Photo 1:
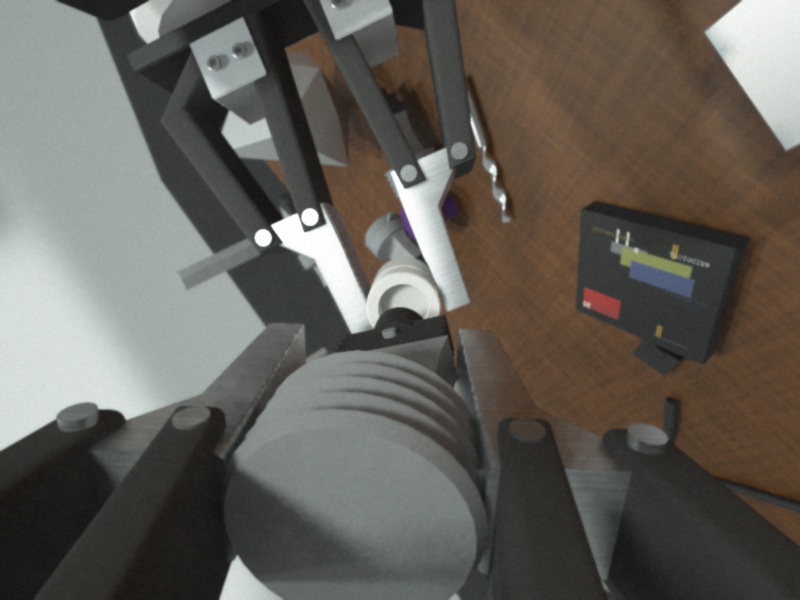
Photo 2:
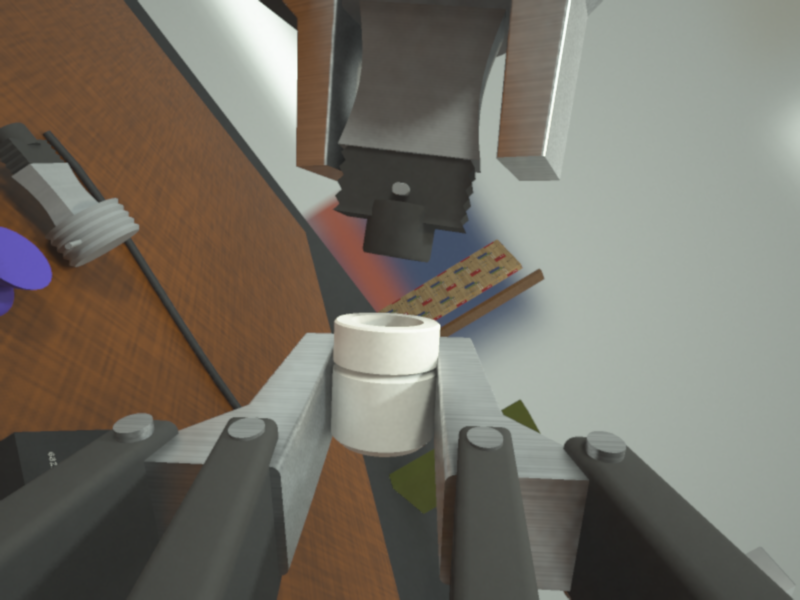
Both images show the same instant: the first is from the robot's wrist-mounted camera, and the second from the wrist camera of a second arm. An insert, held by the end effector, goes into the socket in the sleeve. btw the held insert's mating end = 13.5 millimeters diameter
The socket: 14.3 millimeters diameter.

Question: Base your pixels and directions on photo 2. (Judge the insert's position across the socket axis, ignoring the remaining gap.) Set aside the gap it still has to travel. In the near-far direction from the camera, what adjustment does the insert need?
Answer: Move it nearer the camera.
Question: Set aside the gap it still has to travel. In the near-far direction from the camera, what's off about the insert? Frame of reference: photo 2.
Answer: It's too far from the camera.
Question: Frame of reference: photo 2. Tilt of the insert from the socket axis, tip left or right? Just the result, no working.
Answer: Left
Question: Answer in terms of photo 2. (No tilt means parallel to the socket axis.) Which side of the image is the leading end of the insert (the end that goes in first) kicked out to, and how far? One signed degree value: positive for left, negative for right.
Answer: 6°
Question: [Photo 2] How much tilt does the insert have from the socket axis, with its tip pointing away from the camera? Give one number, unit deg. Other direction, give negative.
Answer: -2
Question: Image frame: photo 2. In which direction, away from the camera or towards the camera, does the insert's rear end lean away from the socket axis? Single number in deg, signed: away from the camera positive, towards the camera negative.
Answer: 2
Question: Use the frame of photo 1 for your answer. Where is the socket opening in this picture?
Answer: (403, 308)
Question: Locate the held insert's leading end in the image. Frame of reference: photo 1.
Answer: (401, 330)
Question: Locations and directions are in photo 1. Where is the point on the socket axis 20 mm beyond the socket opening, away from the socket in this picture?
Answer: (401, 333)
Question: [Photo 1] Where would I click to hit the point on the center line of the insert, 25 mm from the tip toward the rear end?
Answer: (387, 382)
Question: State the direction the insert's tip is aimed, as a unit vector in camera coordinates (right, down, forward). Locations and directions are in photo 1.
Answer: [0.11, -0.35, 0.93]
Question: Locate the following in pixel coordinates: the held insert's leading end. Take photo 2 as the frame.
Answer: (395, 257)
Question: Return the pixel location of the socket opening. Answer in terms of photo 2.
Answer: (387, 320)
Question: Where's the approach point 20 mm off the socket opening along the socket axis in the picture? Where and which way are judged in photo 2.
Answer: (392, 217)
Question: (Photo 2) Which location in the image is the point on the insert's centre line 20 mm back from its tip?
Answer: (412, 155)
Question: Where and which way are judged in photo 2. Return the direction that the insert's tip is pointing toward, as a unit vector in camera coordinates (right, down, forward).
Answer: [-0.16, 0.98, 0.08]
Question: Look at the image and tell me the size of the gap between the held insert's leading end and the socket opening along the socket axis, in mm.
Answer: 12
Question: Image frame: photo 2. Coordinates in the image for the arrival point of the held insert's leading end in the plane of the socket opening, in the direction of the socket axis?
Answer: (392, 319)
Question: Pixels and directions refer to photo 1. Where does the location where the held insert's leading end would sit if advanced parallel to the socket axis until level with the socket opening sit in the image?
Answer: (403, 315)
